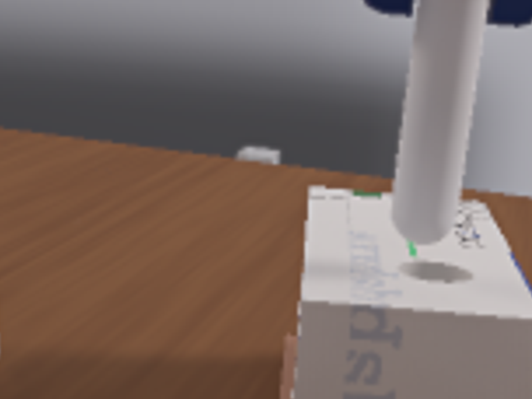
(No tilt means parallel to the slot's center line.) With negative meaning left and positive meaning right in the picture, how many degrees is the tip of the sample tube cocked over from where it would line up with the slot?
-2°
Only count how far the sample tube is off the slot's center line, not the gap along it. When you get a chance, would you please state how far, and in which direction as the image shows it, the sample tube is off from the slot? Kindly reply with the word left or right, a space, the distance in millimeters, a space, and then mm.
left 3.1 mm
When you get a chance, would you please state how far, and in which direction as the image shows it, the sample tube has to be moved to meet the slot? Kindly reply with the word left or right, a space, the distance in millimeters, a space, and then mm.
right 3.1 mm
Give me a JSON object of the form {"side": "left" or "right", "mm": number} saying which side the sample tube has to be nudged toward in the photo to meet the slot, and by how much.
{"side": "right", "mm": 3.1}
